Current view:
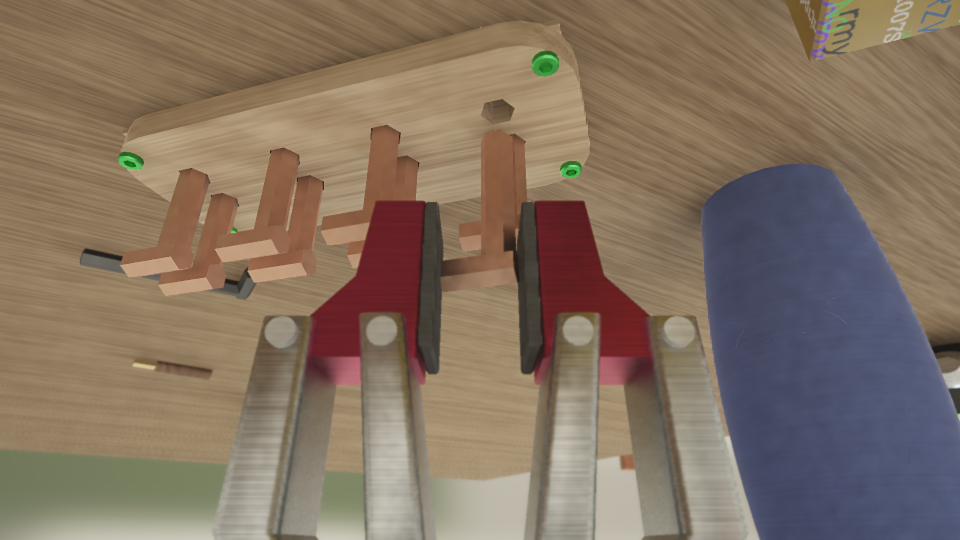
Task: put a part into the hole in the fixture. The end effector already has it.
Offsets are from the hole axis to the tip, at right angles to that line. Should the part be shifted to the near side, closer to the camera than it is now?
Yes

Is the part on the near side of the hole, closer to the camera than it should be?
No

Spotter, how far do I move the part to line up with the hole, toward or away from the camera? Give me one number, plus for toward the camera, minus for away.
+3 mm
